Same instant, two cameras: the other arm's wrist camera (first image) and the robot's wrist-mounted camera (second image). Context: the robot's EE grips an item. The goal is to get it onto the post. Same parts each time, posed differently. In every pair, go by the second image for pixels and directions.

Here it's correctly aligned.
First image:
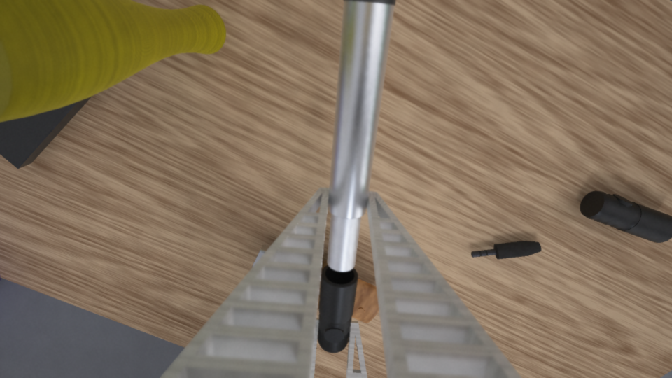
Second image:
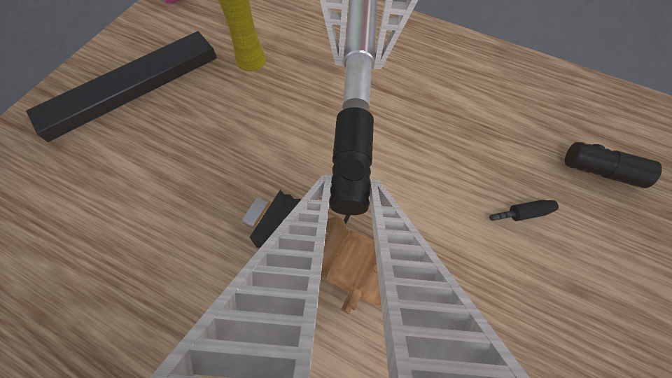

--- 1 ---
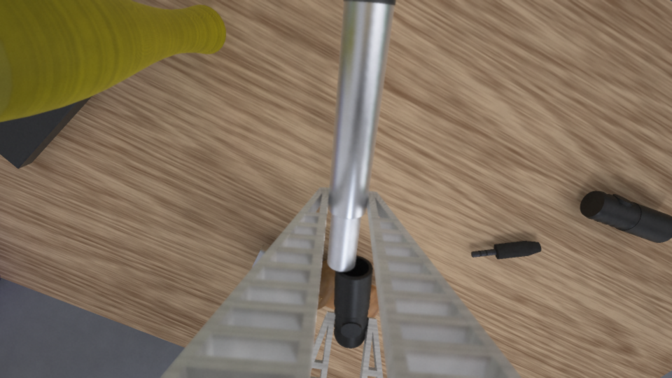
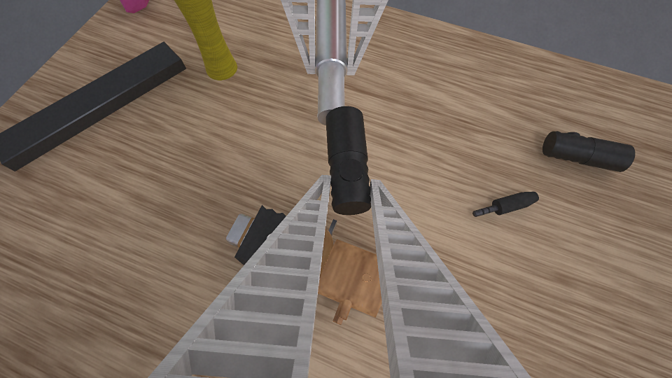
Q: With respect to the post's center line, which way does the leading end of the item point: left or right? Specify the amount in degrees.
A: left, 3.1°
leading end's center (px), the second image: [344, 117]
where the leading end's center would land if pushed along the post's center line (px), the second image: [344, 116]

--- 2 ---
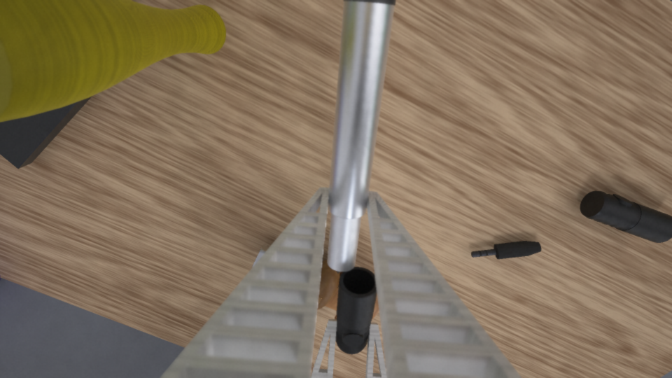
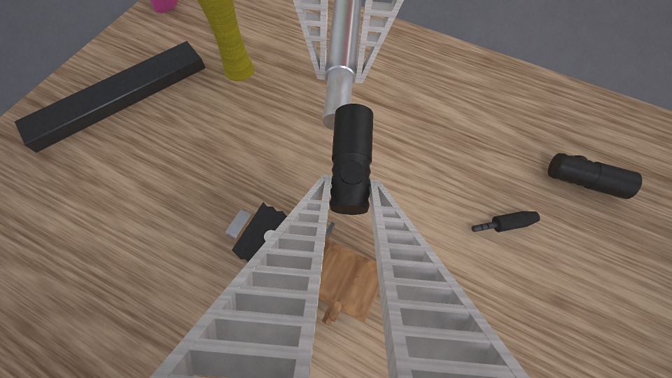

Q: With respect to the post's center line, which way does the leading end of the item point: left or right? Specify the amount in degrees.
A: left, 1.2°
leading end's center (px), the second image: [354, 113]
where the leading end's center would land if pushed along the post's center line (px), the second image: [354, 110]

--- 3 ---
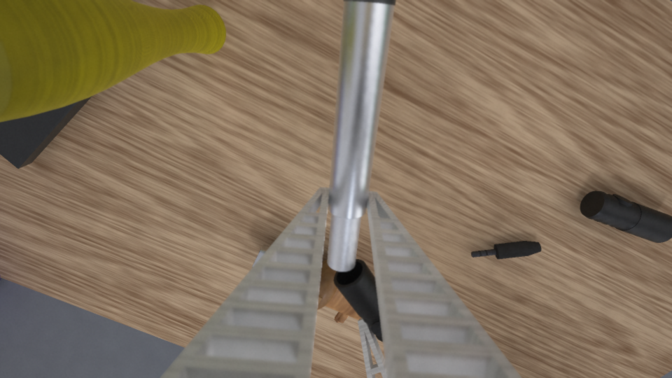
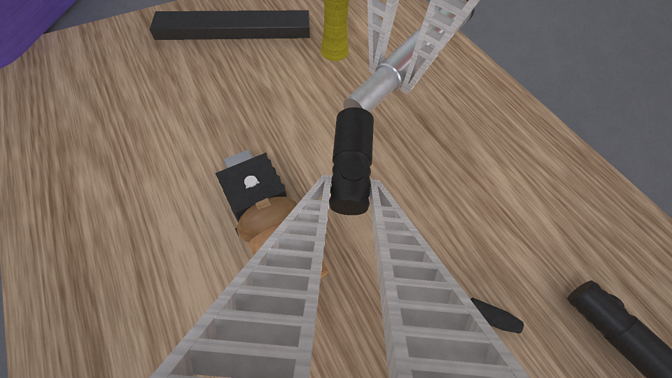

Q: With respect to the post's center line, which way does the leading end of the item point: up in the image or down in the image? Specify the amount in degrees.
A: up, 32.2°
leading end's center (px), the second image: [355, 119]
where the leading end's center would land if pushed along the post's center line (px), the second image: [361, 113]

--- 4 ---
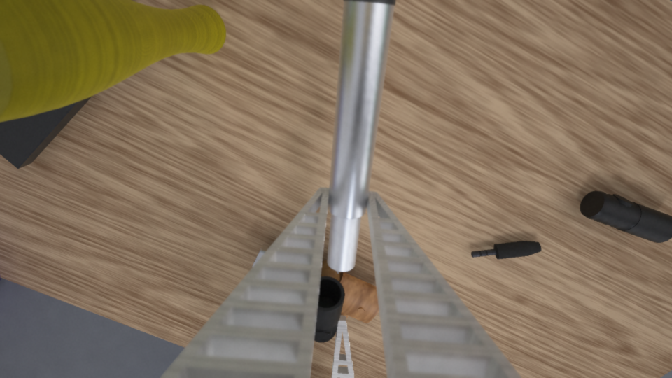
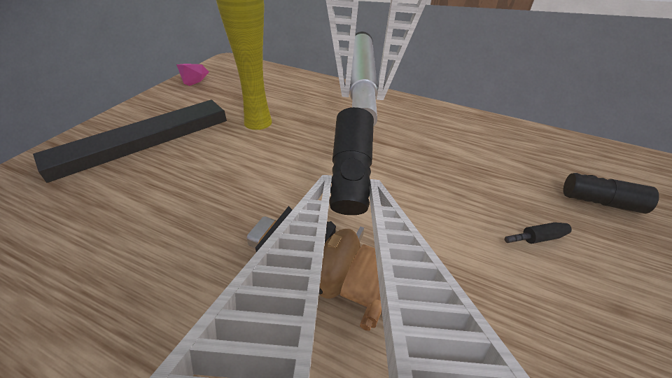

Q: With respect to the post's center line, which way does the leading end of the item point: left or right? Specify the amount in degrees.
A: right, 3.8°
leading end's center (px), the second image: [355, 119]
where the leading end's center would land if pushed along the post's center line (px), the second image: [355, 105]
